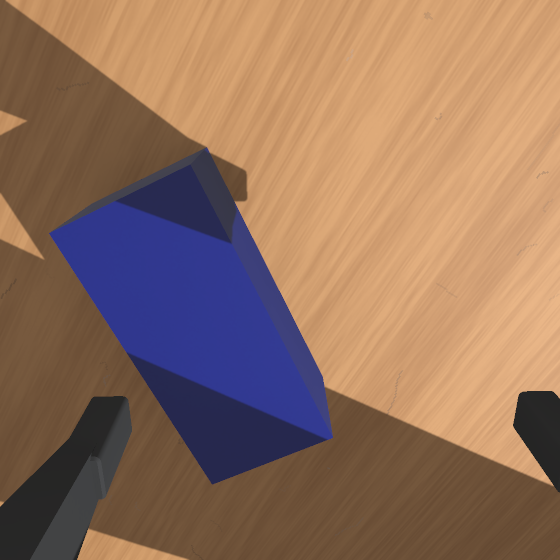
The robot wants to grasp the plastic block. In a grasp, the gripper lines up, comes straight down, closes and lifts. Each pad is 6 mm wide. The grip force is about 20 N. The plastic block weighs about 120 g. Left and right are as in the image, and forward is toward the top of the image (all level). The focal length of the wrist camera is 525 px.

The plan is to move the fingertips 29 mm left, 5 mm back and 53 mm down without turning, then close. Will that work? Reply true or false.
true

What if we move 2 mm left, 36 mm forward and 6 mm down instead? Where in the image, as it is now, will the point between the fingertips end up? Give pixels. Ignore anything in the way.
(314, 240)

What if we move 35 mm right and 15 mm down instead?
(465, 373)

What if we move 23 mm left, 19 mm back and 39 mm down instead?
(232, 389)
